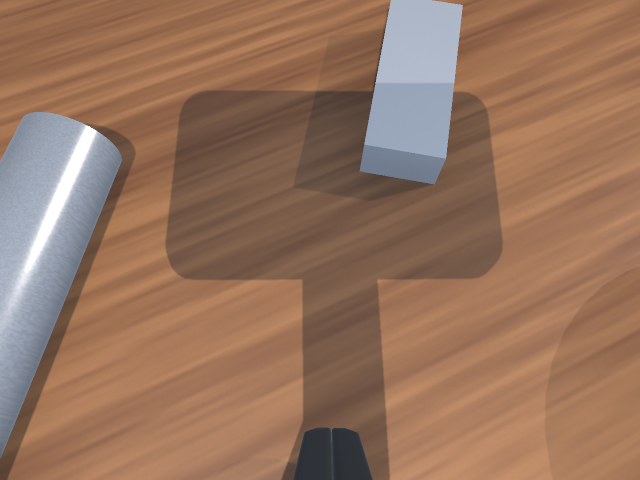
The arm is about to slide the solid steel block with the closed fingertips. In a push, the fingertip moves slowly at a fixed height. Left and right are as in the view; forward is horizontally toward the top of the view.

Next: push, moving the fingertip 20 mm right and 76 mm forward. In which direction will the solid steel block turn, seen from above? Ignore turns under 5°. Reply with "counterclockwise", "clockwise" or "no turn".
no turn

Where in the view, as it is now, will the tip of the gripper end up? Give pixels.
(404, 129)

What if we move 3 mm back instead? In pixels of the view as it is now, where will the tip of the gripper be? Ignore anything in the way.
(330, 458)

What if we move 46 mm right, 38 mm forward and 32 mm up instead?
(597, 203)
